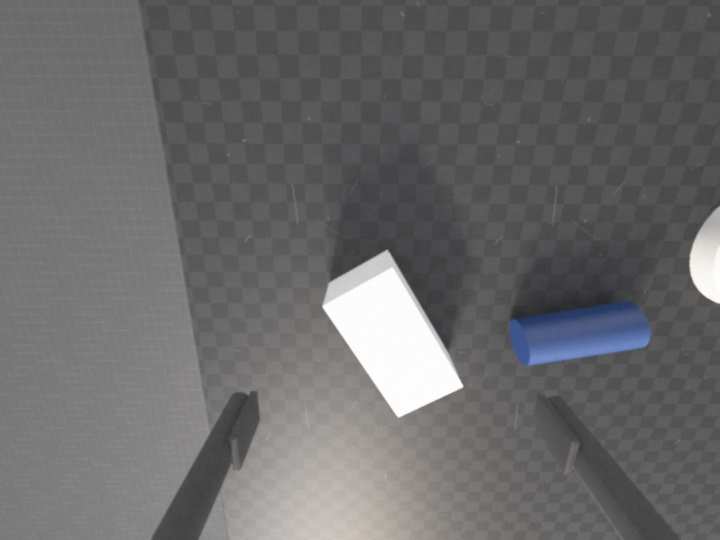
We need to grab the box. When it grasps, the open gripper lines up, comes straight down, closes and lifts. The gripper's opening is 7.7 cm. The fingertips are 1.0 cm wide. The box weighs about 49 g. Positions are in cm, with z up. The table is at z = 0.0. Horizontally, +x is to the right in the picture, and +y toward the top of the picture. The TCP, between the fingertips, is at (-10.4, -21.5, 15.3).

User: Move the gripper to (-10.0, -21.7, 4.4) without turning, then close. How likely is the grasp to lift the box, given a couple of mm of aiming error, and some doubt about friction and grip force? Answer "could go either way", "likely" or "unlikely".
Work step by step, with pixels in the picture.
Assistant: Open fingertips: (319, 279) and (449, 281)
Their height above the table: 4.4 cm
Way in: clear.
Between the pads: nothing. They close 0.3 cm short of it.
Answer: unlikely

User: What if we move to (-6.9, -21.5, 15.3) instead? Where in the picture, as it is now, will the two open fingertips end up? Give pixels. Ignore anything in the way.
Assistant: (383, 406) and (659, 409)

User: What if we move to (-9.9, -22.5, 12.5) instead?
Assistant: (297, 374) and (505, 377)

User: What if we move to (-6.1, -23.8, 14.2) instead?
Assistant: (404, 440) and (637, 443)
